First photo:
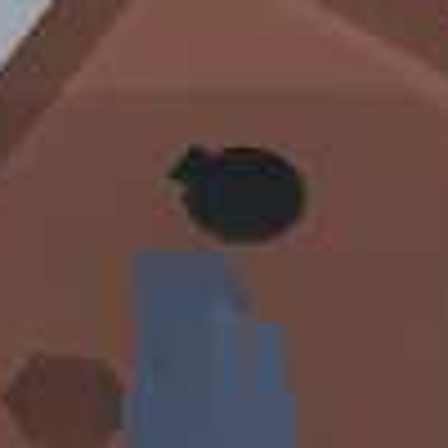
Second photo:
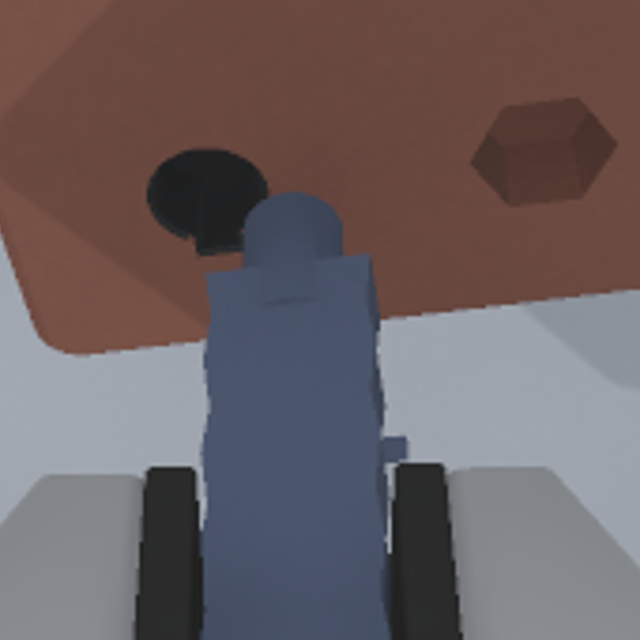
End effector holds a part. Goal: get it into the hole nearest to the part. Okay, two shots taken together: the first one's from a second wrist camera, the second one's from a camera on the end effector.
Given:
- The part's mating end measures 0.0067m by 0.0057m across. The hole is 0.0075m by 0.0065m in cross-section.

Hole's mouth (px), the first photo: [244, 195]
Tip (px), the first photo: [194, 287]
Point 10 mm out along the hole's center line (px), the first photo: [261, 335]
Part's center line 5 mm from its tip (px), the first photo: [200, 359]
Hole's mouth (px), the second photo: [208, 196]
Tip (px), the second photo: [292, 229]
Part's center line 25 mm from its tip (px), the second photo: [298, 571]
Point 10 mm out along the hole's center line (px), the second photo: [205, 316]
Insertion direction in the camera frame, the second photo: [-0.01, -0.79, 0.61]
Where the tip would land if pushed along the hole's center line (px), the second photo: [292, 193]
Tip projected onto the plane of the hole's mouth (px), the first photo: [191, 245]

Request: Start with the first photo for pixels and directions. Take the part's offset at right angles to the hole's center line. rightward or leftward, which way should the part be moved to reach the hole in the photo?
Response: rightward

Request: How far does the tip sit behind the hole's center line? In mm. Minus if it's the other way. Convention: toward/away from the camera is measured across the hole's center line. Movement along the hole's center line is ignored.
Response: +3.5

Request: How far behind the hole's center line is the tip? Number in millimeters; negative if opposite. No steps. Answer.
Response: +3.5
